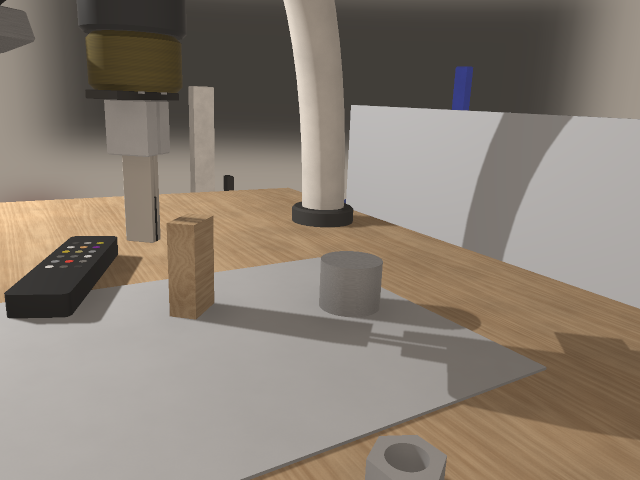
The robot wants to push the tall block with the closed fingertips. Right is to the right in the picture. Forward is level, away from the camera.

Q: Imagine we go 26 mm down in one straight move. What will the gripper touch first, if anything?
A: Nothing
